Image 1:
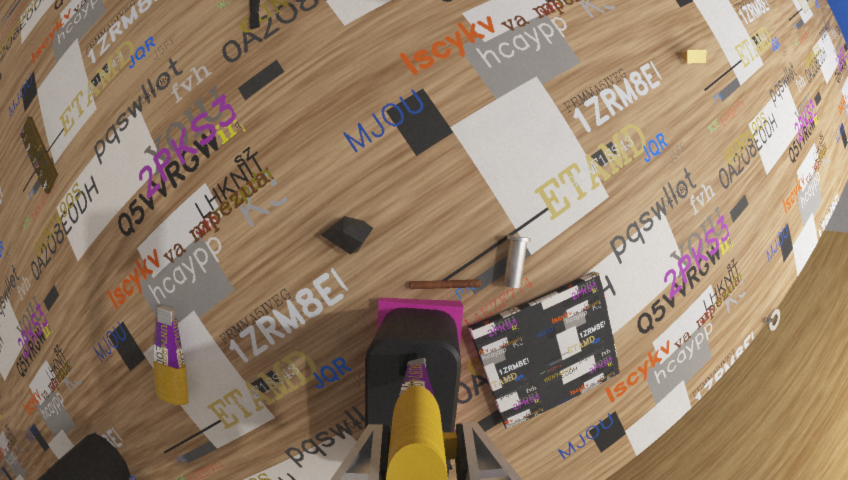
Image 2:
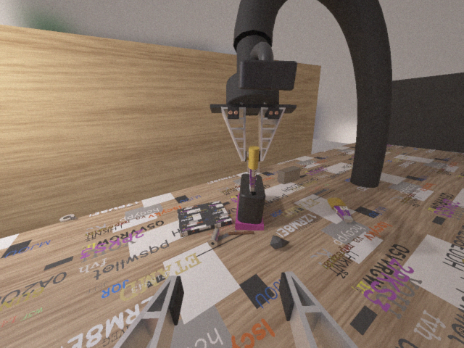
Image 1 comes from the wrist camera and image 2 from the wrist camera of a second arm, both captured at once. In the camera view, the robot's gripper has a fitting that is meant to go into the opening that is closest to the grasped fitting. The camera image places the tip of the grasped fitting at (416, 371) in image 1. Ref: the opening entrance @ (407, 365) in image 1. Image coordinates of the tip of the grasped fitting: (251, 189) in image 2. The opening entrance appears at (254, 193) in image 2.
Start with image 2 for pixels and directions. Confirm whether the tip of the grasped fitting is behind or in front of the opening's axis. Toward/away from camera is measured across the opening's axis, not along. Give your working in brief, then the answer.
Image 2: tip at (251, 189), opening at (254, 193)
Image 1: tip at (416, 371), opening at (407, 365)
Let g be the gap along the axis, d the offset away from image 2's camera, and s the offset to the right in image 2
s ≈ -4.2 mm
In image 2 it looks 5.2 mm out along the axis: 0.9 g + 0.44 d = 5.2
In image 1 it looks 1.4 mm out along the axis: 0.42 g + 0.9 d + 0.05 s = 1.4
Solving: g = 6.4 mm, d = -1.2 mm
Final answer: In front
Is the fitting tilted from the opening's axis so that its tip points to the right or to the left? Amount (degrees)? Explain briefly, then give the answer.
Tip at (251, 189)
50 mm back along its center line: (253, 160)
If it were straight, that would be at (255, 160)
The difference has a component of 2.1 px to the left
At about 0.66 px/mm, that's 2.1 / 0.66 = 3.2 mm
Its rear end leans asin(3.2 / 50) = 4° that way, so its tip points to the right
Final answer: 4 degrees right
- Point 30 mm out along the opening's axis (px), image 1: (400, 399)
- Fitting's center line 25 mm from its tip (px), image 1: (416, 400)
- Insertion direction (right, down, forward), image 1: [0.05, -0.08, 1.00]
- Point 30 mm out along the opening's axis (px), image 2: (256, 176)
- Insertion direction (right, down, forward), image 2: [-0.07, 0.93, 0.36]
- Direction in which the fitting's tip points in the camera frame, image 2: [-0.01, 0.94, 0.35]
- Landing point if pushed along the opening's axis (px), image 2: (251, 193)
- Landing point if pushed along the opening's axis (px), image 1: (417, 365)
